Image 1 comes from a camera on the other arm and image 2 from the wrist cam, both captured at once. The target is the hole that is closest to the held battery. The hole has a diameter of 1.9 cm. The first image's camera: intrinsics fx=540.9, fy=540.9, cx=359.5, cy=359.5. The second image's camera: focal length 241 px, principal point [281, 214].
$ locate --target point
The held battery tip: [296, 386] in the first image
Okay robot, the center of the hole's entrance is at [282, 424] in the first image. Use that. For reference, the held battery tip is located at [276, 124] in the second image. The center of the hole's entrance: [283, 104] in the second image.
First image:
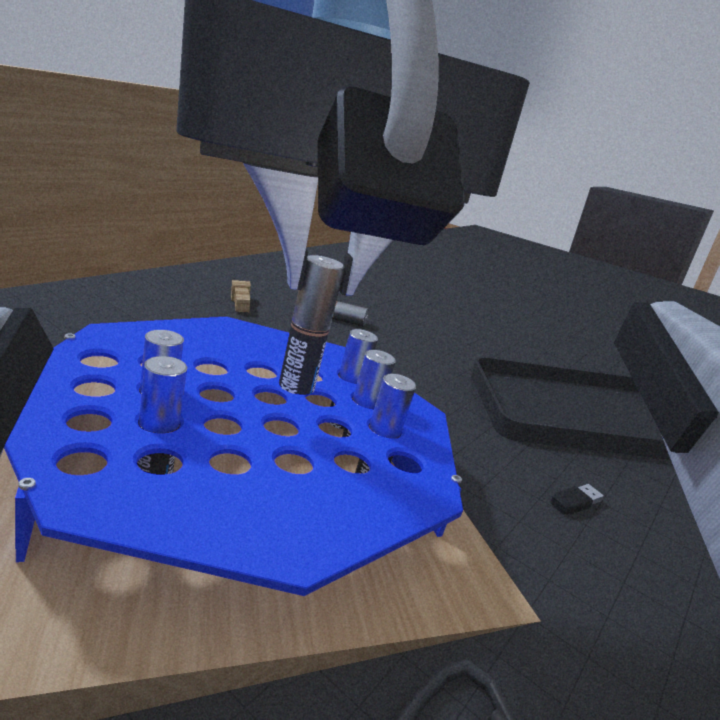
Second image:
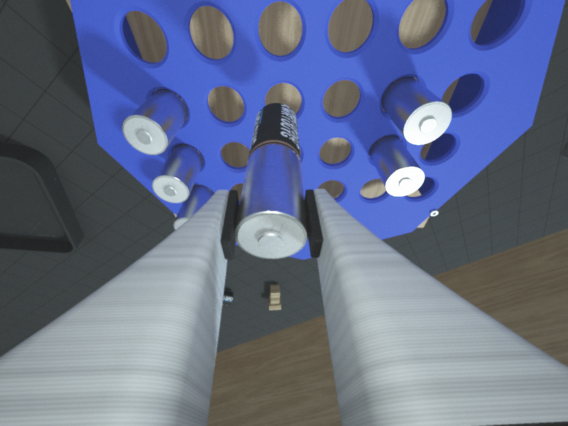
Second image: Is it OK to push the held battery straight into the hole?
No. Move the held battery 3 mm right. Then slide it straight in.
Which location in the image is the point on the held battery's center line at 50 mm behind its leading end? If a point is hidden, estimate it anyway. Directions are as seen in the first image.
[318, 292]
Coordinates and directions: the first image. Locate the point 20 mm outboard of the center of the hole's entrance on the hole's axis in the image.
[289, 390]
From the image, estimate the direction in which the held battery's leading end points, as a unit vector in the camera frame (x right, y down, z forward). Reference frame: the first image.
[-0.25, 0.89, 0.39]
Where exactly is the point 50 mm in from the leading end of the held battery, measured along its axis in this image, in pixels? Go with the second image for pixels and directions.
[272, 199]
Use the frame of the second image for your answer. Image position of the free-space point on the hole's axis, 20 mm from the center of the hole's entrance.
[283, 121]
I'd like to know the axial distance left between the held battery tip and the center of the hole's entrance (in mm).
23 mm
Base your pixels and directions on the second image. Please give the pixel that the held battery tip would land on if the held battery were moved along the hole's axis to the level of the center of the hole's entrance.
[277, 104]
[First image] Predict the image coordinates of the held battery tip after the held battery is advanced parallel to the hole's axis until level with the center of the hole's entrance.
[287, 424]
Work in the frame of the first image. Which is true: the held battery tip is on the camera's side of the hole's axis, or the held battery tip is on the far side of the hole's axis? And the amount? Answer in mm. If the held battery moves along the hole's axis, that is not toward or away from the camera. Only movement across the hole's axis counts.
far side, 1 mm
